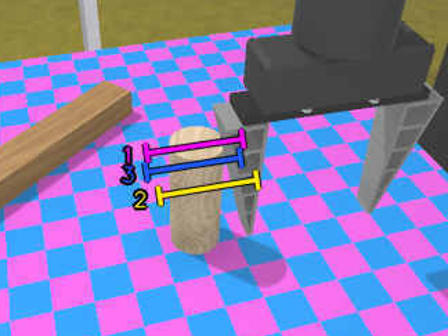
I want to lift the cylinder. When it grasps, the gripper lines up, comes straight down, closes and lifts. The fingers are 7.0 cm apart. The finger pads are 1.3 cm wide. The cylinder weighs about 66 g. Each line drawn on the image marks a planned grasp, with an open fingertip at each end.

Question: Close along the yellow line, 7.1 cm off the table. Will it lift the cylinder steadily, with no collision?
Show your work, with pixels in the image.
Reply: Open fingertips: [159, 195] and [256, 179]
Way in: clear.
The fingers overlap it by 2.4 cm from their tips.
They meet a corner or a slope.
That's too steep for friction to hold.
Answer: No.
